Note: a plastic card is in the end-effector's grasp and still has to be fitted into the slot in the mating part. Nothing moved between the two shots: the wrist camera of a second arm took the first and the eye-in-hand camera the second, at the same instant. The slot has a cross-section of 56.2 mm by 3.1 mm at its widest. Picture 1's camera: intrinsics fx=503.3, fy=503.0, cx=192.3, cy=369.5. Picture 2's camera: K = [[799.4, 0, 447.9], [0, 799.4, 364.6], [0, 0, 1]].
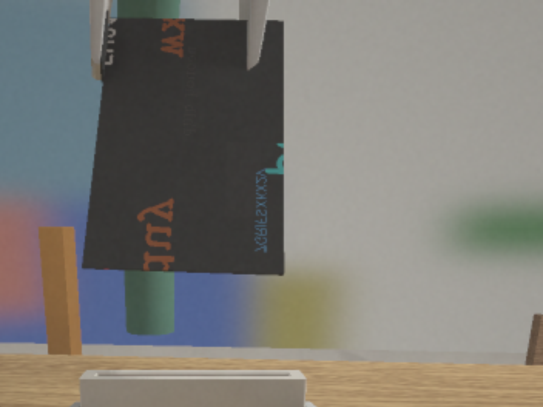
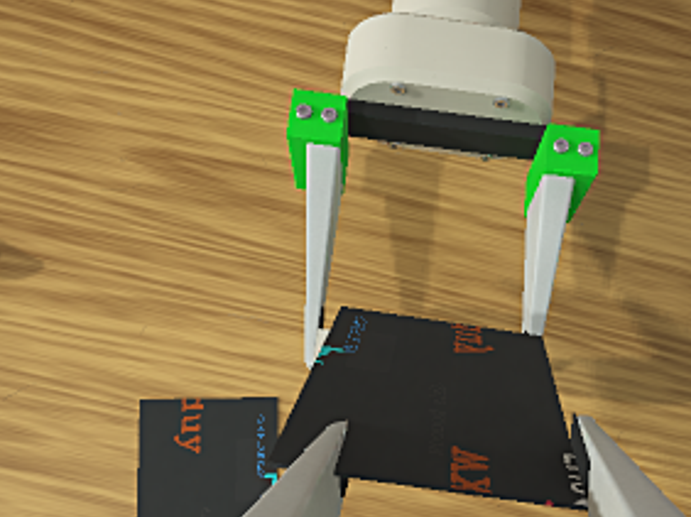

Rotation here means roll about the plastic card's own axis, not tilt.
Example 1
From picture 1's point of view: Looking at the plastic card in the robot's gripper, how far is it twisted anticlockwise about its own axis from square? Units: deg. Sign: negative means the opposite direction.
9
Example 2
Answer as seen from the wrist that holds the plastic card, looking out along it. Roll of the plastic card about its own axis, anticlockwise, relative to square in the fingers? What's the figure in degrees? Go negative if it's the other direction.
-9
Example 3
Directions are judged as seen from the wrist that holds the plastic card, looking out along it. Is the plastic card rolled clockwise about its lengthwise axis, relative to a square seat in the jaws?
yes
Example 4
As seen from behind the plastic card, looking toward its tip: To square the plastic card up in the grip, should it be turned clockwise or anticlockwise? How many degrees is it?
anticlockwise, 9°
